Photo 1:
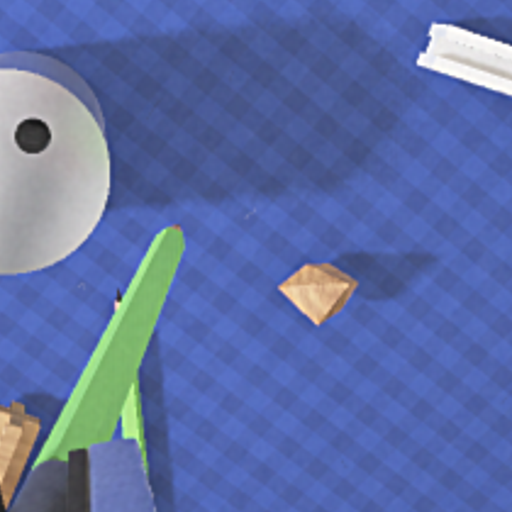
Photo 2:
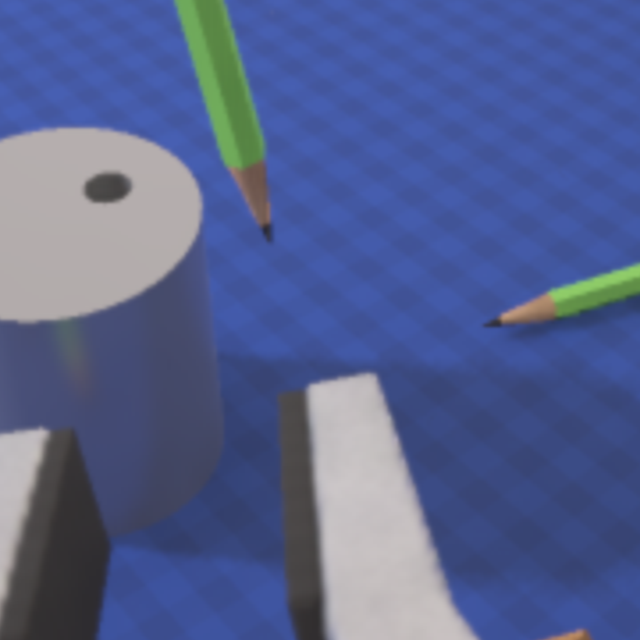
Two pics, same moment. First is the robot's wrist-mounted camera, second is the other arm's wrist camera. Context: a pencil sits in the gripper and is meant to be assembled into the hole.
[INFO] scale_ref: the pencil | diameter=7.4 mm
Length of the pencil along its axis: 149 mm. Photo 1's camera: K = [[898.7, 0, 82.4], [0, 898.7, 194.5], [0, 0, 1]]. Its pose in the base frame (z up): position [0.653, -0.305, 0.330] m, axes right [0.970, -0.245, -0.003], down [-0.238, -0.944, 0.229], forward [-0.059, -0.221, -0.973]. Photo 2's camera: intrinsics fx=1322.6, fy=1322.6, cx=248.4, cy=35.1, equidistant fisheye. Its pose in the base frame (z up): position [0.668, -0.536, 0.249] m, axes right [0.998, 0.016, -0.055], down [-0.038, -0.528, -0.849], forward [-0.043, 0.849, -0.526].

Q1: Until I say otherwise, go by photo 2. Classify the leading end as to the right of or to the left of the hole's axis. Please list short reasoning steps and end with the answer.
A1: Leading end at [270, 242], hole at [107, 187]
Gap along the axis ≈ 11.2 mm
Pushed straight in, it lands at [273, 291]
Its miss has a component of 153.0 px to the right
Scale that way ≈ 5.56 px/mm
Offset = 153.0 / 5.56 = 27.5 mm
Final answer: right

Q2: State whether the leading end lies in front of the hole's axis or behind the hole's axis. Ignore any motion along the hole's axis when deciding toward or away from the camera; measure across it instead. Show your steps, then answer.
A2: Leading end at [270, 242], hole at [107, 187]
Gap along the axis ≈ 11.2 mm
Pushed straight in, it lands at [273, 291]
Its miss has a component of 120.9 px toward the viewer
Scale that way ≈ 3.58 px/mm
Offset = 120.9 / 3.58 = 33.8 mm
Final answer: in front

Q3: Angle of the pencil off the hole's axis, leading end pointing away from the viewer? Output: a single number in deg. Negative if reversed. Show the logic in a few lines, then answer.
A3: If it were straight, the pencil would be seen about 49° from end-on
It's seen about 55° from end-on
Its rear end leans 55 - 49 = 6° away from the viewer, so its leading end points toward the viewer
Final answer: -6

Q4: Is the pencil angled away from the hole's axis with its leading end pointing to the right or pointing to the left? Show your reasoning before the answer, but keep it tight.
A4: Leading end at [270, 242]
30 mm back along its center line: [225, 88]
If it were straight, that would be at [261, 92]
The difference has a component of 34.5 px to the left
At about 6.54 px/mm, that's 34.5 / 6.54 = 5.3 mm
Its rear end leans asin(5.3 / 30) = 10° that way, so its leading end points to the right
Final answer: right
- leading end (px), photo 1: [178, 225]
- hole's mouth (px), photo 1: [32, 136]
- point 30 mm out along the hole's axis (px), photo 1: [25, 157]
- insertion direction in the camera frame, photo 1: [0.00, -0.23, 0.97]
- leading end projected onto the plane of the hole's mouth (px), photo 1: [173, 214]

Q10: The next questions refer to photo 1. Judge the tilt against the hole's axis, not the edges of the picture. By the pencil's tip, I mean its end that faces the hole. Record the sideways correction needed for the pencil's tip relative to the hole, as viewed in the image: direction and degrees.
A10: Left, 12°
